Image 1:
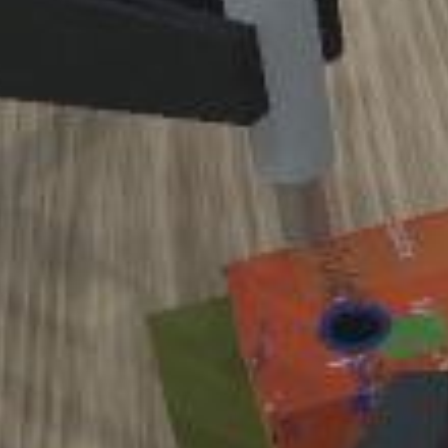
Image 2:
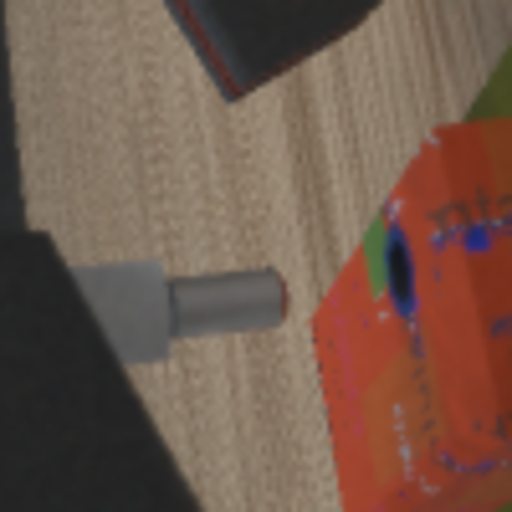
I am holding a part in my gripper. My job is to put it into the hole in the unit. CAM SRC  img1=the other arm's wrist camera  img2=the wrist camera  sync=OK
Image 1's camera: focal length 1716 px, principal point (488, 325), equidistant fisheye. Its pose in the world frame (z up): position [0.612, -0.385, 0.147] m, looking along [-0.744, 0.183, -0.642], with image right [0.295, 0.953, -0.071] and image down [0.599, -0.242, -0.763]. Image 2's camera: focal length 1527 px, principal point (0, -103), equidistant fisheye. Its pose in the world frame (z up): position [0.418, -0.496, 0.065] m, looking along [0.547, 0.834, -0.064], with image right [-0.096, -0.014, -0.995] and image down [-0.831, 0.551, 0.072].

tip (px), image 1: (308, 240)
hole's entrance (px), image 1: (354, 327)
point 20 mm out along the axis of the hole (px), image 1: (332, 186)
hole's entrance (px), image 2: (400, 271)
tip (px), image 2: (283, 296)
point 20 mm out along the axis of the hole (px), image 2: (190, 296)
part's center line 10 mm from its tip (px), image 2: (173, 308)
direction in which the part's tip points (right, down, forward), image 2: [1.00, -0.07, 0.06]
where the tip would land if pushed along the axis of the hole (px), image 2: (413, 279)
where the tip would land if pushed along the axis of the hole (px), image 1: (322, 324)

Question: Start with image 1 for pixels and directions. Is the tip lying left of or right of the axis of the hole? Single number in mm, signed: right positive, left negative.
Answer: -3.5

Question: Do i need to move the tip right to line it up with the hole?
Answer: yes

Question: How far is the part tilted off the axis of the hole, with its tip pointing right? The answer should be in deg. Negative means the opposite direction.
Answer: 0

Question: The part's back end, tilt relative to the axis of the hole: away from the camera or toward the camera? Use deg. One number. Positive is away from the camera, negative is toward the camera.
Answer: 0

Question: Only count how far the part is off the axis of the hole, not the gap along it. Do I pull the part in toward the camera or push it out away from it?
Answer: Pull it in toward the camera, 1.5 mm.

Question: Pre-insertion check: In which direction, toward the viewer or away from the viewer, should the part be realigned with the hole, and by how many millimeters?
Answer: Toward the viewer, 1.5 mm
